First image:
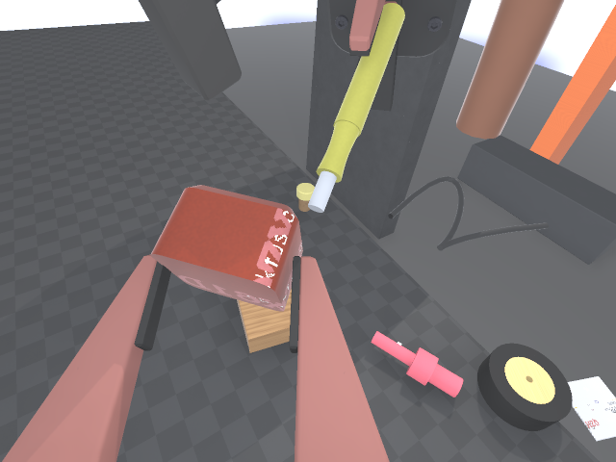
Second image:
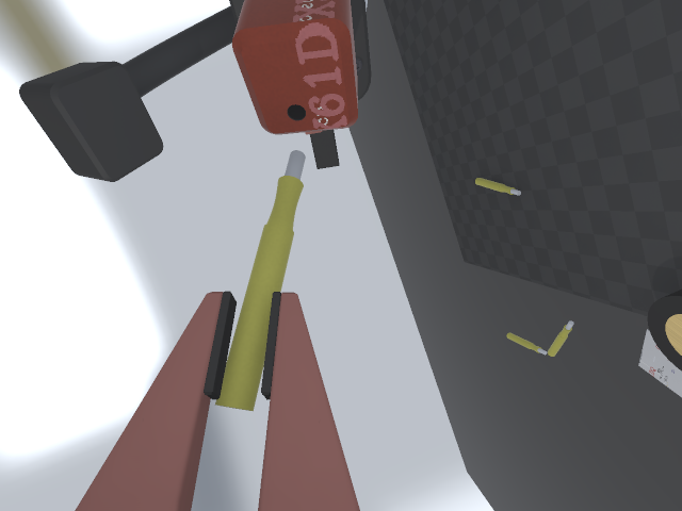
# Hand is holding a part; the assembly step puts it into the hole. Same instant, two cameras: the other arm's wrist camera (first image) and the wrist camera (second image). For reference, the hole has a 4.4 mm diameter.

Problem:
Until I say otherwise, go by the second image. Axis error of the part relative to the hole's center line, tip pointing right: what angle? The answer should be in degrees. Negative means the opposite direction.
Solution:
7
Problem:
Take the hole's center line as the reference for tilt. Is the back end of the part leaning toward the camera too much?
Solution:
No
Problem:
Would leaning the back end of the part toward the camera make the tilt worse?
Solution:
No
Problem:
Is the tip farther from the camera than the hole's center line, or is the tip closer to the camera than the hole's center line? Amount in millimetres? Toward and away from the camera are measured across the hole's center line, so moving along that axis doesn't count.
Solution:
Farther, 10 mm
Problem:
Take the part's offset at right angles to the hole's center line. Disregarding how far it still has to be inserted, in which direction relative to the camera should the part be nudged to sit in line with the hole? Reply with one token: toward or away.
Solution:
toward
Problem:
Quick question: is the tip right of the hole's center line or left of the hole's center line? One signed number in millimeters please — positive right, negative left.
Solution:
1
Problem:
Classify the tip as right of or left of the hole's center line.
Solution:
Right
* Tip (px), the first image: [315, 208]
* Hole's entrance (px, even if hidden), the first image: [272, 218]
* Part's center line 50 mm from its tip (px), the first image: [377, 51]
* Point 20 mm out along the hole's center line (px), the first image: [295, 154]
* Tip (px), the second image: [298, 155]
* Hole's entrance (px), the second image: [296, 112]
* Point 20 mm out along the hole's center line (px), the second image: [290, 170]
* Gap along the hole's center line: 4 mm
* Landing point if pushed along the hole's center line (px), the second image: [299, 144]
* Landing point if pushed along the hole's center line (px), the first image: [310, 224]
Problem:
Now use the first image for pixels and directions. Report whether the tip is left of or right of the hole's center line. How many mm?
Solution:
Right, 9 mm
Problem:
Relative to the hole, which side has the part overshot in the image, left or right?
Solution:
Right
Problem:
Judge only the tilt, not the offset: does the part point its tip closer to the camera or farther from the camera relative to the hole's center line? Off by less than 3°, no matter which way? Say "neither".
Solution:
Farther
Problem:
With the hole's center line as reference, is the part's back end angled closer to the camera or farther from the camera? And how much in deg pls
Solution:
Closer, 10°
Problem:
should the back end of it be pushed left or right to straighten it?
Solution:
left
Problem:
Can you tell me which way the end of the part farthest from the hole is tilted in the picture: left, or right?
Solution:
Right
